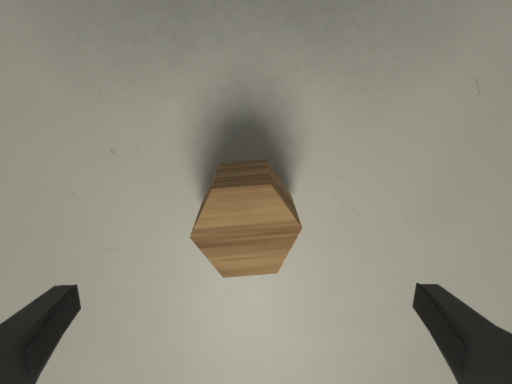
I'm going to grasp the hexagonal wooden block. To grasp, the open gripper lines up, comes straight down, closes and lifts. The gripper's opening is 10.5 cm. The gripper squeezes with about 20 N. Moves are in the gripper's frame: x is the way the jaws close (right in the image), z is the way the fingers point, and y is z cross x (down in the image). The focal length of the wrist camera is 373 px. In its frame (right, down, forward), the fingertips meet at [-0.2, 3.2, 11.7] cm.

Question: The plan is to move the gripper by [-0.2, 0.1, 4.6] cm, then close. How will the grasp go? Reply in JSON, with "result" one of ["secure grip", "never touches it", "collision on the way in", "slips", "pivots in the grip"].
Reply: {"result": "never touches it"}

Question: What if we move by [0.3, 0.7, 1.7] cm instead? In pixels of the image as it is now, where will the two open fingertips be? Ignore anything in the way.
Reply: [111, 284] and [399, 283]

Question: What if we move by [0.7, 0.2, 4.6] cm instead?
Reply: [141, 237] and [383, 237]

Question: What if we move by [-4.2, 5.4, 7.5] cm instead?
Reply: [75, 300] and [267, 299]
